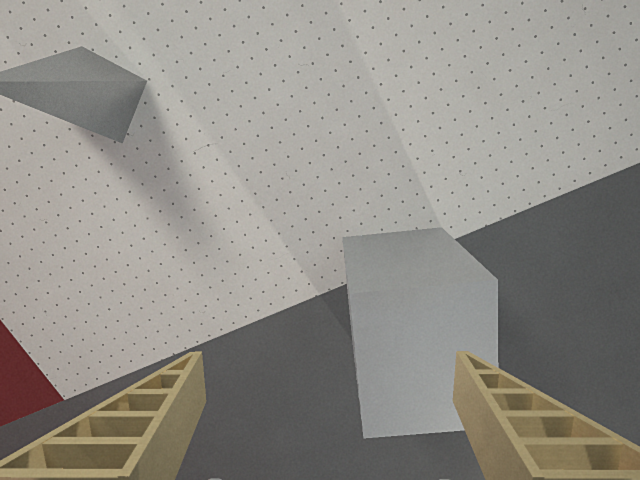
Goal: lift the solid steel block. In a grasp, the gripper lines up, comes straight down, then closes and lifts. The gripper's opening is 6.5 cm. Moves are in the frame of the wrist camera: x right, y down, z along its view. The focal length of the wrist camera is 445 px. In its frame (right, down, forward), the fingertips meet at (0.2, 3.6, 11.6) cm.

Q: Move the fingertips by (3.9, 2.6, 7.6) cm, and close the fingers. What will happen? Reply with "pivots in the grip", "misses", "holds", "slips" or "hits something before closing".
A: pivots in the grip
